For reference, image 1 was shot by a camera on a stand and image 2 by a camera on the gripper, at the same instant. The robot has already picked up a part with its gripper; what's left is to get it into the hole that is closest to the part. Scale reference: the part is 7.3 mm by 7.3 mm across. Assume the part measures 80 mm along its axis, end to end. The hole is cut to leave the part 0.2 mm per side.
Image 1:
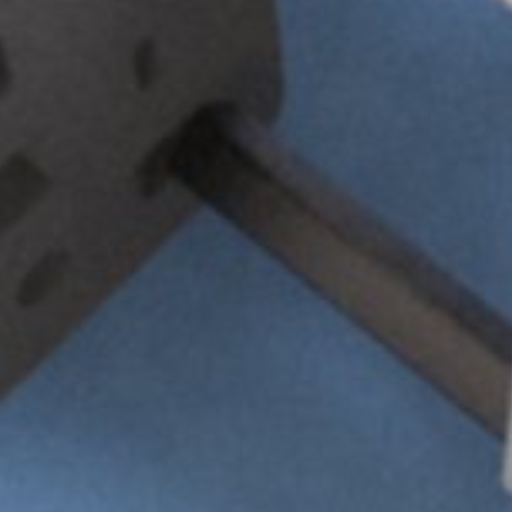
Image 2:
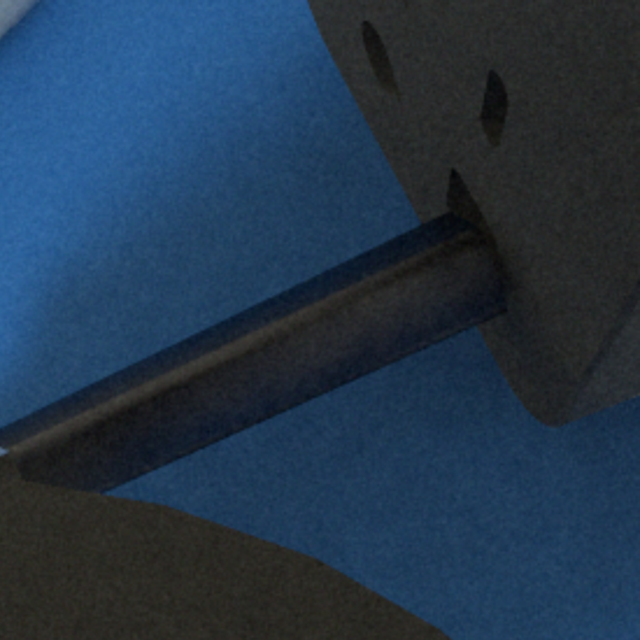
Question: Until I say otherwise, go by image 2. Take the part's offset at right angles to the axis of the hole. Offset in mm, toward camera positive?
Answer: 2.3 mm
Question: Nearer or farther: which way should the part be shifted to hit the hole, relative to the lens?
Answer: Farther
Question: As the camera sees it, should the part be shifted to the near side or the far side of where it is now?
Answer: the far side
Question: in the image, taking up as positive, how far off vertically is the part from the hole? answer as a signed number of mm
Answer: -2.7 mm
